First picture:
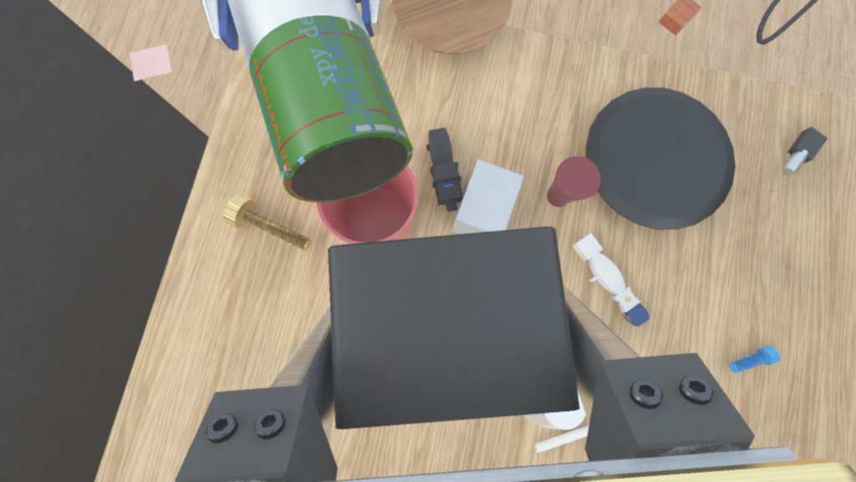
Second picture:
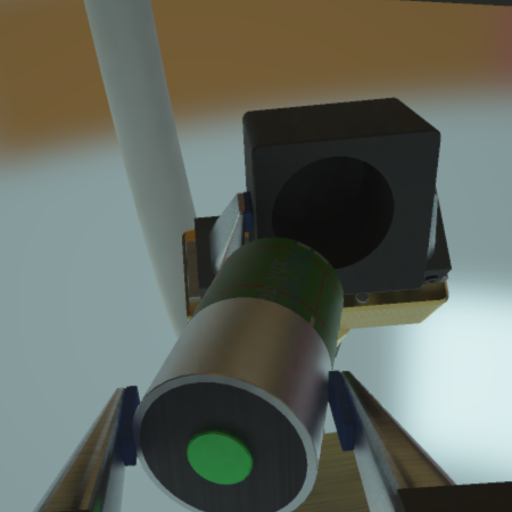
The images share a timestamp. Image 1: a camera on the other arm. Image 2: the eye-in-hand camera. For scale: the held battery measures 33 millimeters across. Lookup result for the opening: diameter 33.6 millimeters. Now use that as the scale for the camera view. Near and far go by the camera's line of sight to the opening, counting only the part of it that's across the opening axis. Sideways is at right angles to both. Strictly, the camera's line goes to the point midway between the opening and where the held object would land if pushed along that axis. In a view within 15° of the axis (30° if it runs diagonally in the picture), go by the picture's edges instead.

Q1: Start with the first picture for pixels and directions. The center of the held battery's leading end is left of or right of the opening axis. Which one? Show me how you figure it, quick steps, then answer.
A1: Tip at (351, 172), opening at (430, 254)
Gap along the axis ≈ 20.5 mm
Pushed straight in, it lands at (355, 253)
Its miss has a component of 74.6 px left
Scale that way ≈ 3.95 px/mm
Offset = 74.6 / 3.95 = 18.9 mm
So: left

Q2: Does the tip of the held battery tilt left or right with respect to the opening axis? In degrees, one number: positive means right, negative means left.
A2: 15

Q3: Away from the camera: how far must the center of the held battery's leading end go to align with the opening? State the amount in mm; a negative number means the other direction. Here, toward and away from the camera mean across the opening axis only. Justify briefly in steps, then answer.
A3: The first picture: tip at (351, 172), opening at (430, 254)
The second picture: tip at (278, 296), opening at (332, 216)
Let g be the gap along the axis, d the offset away from the first picture's camera, and s the offset to the right in the first picture
s ≈ -18.9 mm
In the first picture it looks 22.0 mm out along the axis: 0.99 g - 0.14 d - 0.01 s = 22.0
In the second picture it looks 12.2 mm out along the axis: 0.43 g - 0.85 d + 0.29 s = 12.2
Solving: g = 20.6 mm, d = -10.4 mm
So: 10.4

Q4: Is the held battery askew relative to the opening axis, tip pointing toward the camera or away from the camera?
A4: toward
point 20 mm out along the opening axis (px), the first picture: (424, 182)
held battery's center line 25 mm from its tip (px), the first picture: (322, 89)
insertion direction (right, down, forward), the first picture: [0.08, 0.98, -0.18]
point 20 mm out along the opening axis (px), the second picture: (348, 247)
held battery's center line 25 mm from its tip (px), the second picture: (259, 346)
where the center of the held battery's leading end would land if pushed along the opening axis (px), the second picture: (269, 260)
